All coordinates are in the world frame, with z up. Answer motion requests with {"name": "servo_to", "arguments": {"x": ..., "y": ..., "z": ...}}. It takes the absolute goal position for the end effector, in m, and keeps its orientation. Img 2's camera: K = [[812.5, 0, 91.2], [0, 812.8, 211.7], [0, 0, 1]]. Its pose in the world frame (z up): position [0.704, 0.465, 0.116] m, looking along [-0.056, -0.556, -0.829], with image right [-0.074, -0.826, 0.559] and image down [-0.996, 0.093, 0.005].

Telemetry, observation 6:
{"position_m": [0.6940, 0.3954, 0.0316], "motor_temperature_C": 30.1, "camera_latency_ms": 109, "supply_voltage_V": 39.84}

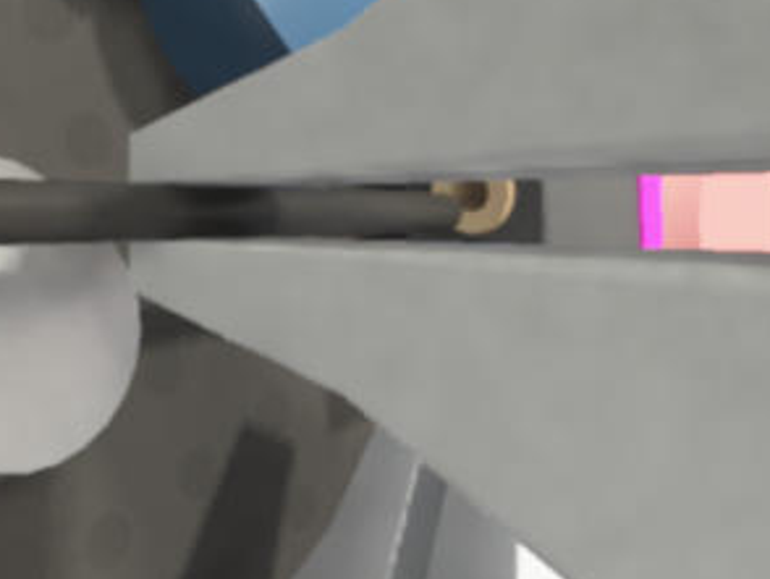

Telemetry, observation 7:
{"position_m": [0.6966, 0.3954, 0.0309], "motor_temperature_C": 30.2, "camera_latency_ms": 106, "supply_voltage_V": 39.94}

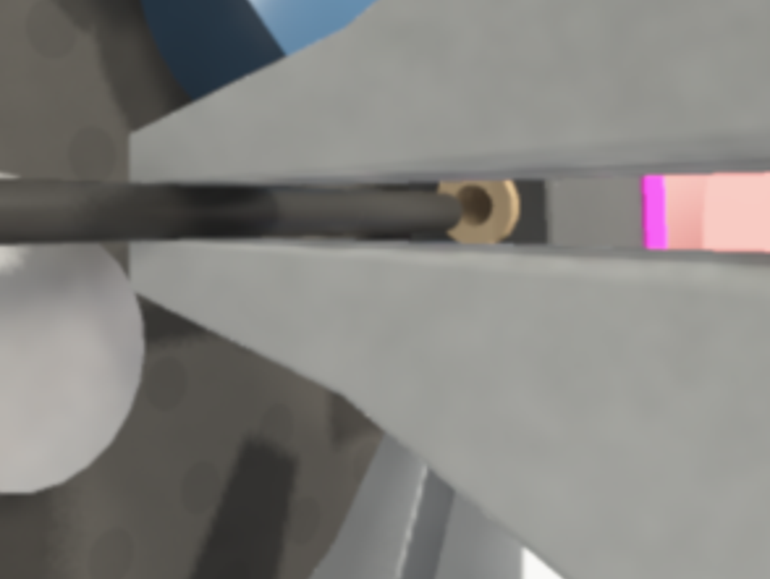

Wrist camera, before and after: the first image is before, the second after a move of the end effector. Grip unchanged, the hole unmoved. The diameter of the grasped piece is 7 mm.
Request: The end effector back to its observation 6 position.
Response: {"name": "servo_to", "arguments": {"x": 0.6940, "y": 0.3954, "z": 0.0316}}
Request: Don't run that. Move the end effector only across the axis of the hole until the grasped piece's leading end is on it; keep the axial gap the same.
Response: {"name": "servo_to", "arguments": {"x": 0.6967, "y": 0.3954, "z": 0.0291}}
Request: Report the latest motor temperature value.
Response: 30.2 C
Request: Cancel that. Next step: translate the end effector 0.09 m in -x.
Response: {"name": "servo_to", "arguments": {"x": 0.6066, "y": 0.3954, "z": 0.0309}}
